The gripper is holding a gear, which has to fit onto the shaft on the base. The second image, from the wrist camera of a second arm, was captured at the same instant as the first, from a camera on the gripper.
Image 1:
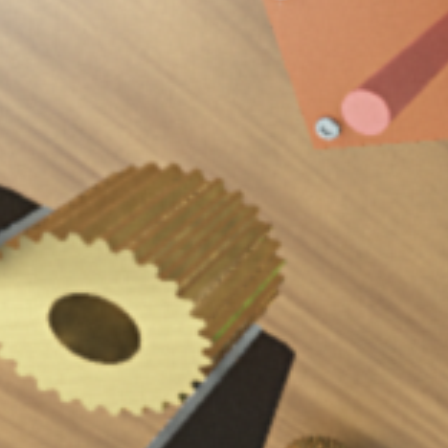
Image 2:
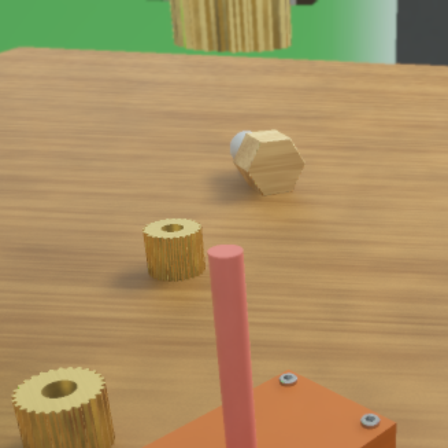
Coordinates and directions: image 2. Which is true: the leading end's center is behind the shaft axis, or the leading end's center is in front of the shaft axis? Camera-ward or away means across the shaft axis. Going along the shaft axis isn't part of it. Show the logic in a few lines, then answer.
Image 2: leading end at (233, 43), shaft at (225, 250)
Image 1: leading end at (188, 248), shaft at (365, 113)
Let g be the gap along the axis, d the offset away from image 2's camera, and s the offset to the right in image 2
s ≈ 5.1 mm
In image 2 it looks 43.5 mm out along the axis: 0.93 g + 0.38 d - 0.01 s = 43.5
In image 1 it looks 28.5 mm out along the axis: 0.47 g + 0.85 d + 0.25 s = 28.5
Solving: g = 43.6 mm, d = 7.9 mm
=> Behind

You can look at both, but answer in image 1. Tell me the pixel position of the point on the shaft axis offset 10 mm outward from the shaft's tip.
(344, 132)

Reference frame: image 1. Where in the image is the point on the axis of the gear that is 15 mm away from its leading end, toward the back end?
(119, 308)

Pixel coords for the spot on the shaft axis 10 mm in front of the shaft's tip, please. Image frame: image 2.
(222, 209)

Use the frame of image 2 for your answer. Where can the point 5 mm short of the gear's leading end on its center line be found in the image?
(231, 18)

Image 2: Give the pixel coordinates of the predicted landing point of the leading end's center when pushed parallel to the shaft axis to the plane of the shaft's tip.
(246, 237)

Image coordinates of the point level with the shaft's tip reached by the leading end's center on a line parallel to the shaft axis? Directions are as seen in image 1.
(319, 133)
